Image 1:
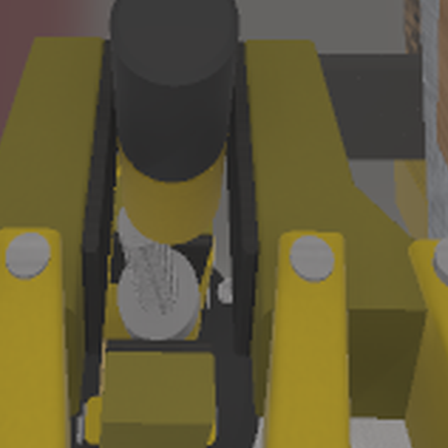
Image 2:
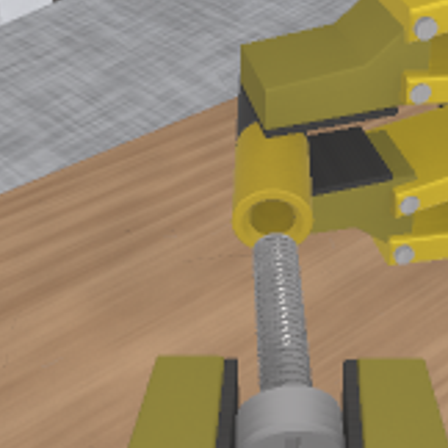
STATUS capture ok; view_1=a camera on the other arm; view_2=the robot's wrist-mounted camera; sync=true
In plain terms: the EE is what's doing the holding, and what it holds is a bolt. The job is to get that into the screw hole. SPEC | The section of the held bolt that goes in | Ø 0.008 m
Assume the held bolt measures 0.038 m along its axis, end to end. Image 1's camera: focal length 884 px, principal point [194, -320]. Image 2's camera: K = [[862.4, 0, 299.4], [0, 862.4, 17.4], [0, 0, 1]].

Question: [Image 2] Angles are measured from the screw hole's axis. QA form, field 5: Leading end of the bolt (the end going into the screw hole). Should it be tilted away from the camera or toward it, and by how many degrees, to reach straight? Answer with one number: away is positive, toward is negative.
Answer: 5°
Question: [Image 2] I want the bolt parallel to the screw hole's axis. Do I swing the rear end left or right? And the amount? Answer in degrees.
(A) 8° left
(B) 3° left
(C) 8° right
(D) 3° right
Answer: B
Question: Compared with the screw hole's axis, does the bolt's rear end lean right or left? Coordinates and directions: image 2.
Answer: right
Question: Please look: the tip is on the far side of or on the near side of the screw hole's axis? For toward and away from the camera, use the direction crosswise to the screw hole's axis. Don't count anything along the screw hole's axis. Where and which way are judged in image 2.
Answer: near side
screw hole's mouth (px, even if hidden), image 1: [171, 189]
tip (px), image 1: [139, 220]
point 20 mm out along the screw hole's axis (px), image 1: [170, 234]
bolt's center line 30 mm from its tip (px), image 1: [156, 288]
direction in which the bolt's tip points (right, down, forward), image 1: [-0.07, -0.79, -0.60]
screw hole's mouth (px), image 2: [272, 223]
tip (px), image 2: [274, 248]
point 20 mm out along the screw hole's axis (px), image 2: [273, 303]
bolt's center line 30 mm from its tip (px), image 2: [287, 407]
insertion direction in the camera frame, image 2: [-0.03, -0.47, 0.88]
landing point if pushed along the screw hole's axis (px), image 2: [274, 201]
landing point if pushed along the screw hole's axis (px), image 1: [138, 191]
